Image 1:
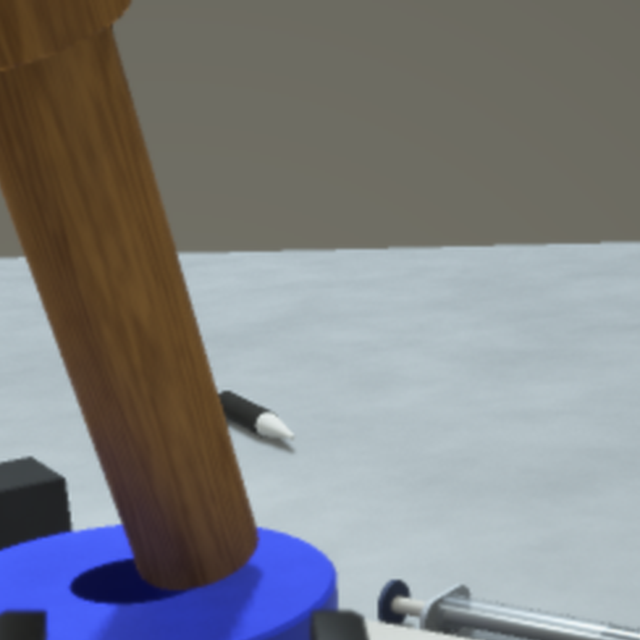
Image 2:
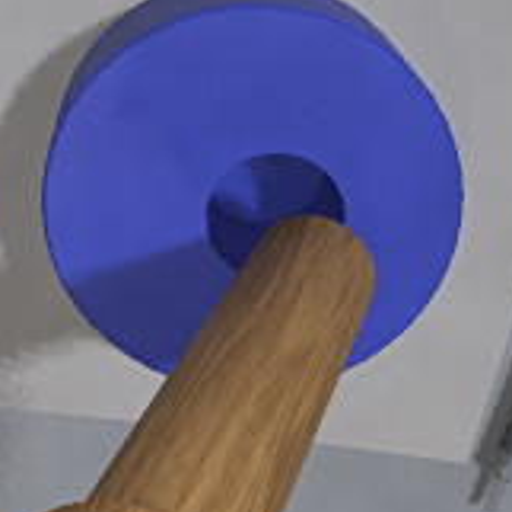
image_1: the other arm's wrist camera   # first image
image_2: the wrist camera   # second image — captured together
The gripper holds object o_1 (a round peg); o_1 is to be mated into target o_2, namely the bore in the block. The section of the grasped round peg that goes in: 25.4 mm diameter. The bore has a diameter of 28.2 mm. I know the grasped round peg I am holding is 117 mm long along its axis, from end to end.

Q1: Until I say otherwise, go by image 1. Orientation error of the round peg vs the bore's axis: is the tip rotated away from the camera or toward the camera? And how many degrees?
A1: Away, 16 deg

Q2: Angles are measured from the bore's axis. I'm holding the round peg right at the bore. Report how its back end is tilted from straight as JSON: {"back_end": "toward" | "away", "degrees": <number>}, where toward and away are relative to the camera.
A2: {"back_end": "toward", "degrees": 16}

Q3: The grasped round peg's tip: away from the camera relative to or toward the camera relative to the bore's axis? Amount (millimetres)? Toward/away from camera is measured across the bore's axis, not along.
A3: Away, 1 mm

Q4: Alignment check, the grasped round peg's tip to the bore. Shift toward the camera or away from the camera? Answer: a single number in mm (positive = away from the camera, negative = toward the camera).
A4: -1

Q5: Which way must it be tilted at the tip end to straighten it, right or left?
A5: left

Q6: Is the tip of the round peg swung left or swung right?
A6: It's swung right.
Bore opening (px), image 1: (138, 579)
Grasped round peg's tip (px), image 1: (197, 550)
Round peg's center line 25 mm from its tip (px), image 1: (164, 447)
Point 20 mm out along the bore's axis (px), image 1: (127, 484)
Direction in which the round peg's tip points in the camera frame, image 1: [0.27, 0.76, 0.60]
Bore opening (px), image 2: (275, 218)
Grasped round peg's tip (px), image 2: (313, 273)
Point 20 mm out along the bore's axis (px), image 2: (286, 260)
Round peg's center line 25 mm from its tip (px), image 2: (284, 328)
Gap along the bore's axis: 5 mm
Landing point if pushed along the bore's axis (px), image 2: (310, 264)
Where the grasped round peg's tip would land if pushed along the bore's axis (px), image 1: (199, 571)

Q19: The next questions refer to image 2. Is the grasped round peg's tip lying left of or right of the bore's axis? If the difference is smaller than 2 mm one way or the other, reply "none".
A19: Right
